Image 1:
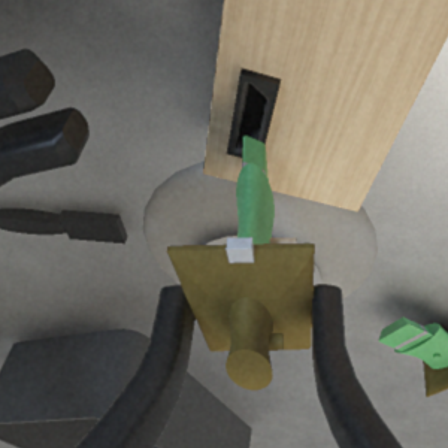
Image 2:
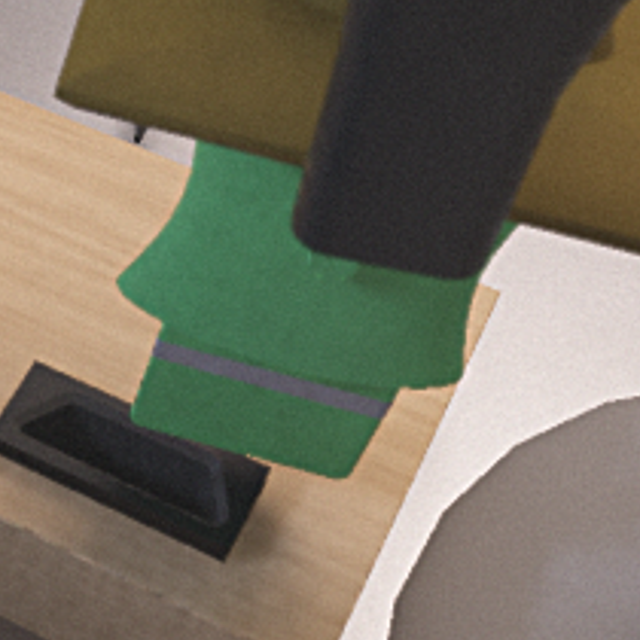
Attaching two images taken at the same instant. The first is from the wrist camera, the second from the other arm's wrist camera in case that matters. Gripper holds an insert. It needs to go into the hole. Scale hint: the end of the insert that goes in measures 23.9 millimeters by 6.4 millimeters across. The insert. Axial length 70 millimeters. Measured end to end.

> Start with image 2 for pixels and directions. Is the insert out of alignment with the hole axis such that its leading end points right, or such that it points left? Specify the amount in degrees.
5.2 deg left

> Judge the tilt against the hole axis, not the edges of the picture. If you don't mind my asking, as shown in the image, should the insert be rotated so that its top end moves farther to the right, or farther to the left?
Its top end should move 5.2° farther to the left.
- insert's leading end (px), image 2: (239, 430)

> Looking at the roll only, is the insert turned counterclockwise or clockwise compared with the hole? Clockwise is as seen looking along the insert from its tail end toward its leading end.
counterclockwise

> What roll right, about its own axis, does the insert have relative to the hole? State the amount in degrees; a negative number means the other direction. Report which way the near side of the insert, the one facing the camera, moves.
14.9
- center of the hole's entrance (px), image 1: (251, 122)
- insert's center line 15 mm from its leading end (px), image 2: (281, 341)
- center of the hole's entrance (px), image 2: (128, 450)

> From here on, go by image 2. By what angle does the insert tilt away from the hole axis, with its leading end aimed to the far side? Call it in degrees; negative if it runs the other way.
-5.5

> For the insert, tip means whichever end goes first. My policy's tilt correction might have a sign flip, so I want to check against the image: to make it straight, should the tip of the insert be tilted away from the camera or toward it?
The tip should be tilted away from the camera.
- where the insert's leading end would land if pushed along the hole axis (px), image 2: (231, 459)
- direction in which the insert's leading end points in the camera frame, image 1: [-0.02, -0.86, 0.51]
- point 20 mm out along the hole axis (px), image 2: (149, 344)

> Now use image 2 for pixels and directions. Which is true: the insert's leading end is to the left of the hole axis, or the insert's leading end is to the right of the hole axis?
right
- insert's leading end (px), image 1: (257, 163)
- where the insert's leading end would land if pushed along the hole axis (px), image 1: (259, 152)

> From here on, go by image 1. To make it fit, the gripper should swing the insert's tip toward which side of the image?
Right

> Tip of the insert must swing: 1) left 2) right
2

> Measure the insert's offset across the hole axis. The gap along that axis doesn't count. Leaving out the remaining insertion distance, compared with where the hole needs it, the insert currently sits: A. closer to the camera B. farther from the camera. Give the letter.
B

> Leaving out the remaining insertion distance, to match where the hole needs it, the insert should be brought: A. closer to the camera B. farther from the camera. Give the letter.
A

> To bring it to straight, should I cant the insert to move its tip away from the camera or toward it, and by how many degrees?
Tip away from the camera, 4.0°
